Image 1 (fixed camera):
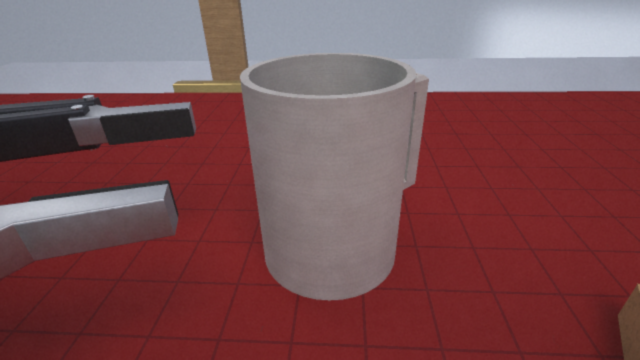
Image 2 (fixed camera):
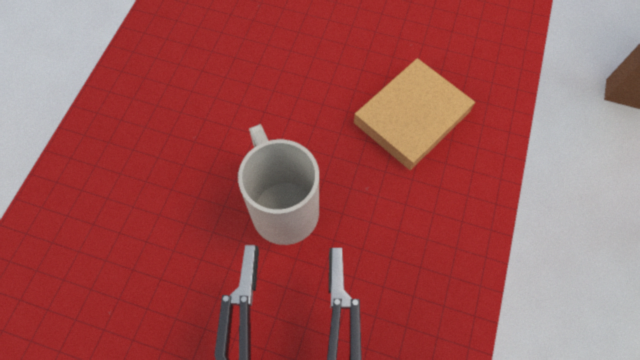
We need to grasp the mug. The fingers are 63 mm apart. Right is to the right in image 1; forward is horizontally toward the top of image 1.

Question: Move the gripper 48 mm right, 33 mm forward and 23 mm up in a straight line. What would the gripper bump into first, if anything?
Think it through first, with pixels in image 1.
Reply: Path of the gripper's tip: (184, 153) to (309, 67)
Height above the table: 76 mm to 99 mm
After 50 mm, a finger hits the mug at (295, 96).
Answer: The mug
